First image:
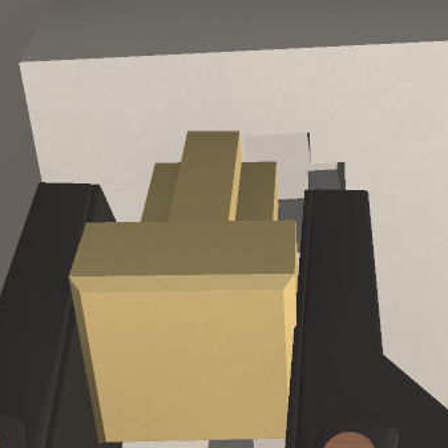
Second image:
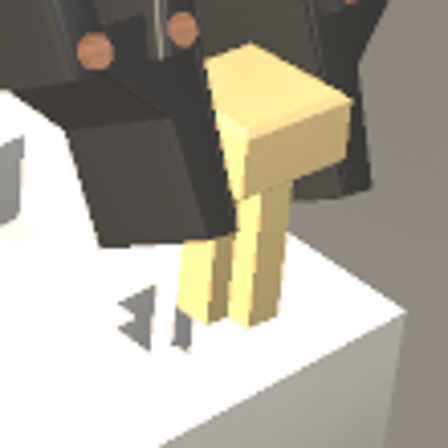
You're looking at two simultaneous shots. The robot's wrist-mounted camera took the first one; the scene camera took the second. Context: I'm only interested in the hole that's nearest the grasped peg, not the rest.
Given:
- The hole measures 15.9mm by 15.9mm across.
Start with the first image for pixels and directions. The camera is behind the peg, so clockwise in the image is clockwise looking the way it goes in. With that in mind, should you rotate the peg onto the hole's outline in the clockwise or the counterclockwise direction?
Rotate it in the counterclockwise direction.
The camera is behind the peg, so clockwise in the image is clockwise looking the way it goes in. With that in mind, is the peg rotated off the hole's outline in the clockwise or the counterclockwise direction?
It's rotated off in the clockwise direction.
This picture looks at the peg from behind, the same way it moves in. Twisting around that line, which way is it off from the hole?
Clockwise.
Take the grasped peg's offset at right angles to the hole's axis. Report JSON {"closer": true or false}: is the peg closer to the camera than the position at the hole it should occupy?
{"closer": true}
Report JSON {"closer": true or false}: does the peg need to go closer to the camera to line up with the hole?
{"closer": false}
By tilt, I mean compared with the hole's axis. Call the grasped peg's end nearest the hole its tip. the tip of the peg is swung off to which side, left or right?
right
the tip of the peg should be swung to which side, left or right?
left
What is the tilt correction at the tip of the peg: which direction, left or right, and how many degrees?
Left, 3°
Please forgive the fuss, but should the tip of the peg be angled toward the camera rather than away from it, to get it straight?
No
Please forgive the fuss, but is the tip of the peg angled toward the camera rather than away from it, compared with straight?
Yes
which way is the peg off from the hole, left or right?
left
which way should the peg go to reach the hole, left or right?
right
